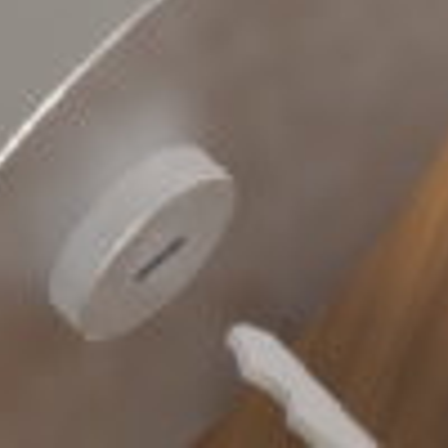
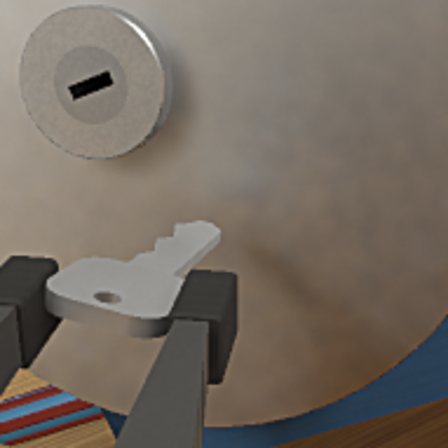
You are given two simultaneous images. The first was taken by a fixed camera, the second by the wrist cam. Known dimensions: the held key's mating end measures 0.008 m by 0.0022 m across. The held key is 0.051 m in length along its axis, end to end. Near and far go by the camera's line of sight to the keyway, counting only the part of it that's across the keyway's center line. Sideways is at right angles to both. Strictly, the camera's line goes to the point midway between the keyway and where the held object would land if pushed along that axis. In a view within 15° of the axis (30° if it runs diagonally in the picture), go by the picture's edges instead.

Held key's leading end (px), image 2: (204, 227)
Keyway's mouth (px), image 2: (91, 85)
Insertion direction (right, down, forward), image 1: [-0.71, -0.57, 0.41]
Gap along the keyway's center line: 2.8 mm
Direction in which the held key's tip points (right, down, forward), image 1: [-0.66, -0.58, 0.48]

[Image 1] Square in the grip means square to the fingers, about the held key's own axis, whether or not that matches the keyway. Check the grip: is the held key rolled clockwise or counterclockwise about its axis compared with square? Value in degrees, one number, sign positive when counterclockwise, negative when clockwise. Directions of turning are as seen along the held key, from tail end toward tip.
-9
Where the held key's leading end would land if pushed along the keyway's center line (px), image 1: (221, 319)

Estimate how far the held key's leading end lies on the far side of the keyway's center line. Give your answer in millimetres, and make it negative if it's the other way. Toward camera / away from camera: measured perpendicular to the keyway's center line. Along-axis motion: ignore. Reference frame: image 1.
33.0
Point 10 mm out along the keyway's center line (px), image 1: (212, 308)
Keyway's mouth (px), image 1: (159, 258)
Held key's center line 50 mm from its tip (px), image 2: (98, 314)
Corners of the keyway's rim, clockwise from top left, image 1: (135, 274), (183, 233), (184, 243), (135, 284)
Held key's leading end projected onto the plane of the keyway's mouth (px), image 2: (207, 223)

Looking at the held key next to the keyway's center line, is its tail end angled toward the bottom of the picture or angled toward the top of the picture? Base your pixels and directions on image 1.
Down

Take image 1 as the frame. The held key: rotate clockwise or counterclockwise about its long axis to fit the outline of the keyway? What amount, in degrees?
Counterclockwise, 33°
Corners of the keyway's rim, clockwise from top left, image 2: (67, 86), (108, 70), (114, 84), (73, 100)
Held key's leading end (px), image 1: (235, 332)
